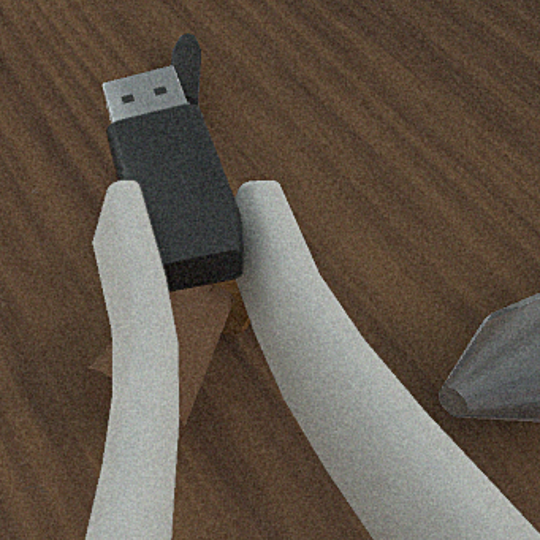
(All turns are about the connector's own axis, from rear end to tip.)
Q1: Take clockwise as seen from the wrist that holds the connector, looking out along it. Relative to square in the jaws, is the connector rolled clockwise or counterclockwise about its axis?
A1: Counterclockwise
